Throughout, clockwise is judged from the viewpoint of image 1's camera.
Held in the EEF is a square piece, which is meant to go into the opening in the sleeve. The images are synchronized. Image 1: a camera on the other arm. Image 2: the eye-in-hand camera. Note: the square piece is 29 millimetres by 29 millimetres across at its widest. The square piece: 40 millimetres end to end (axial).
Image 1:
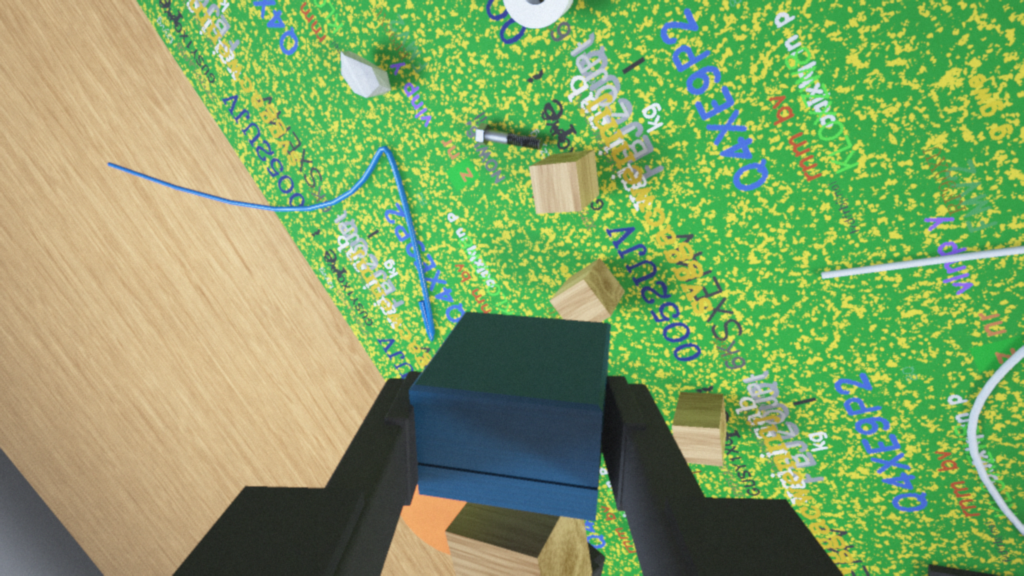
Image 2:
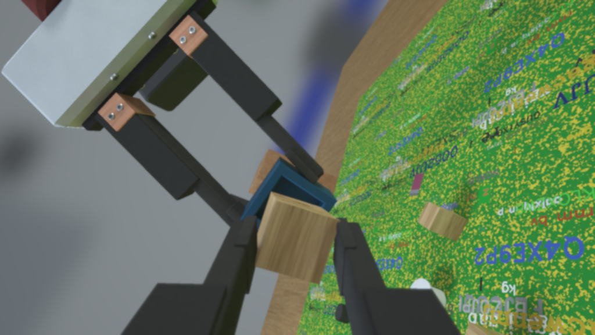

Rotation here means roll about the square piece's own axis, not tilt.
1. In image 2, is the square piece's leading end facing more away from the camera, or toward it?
away
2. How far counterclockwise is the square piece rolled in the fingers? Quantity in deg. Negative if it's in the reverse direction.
17
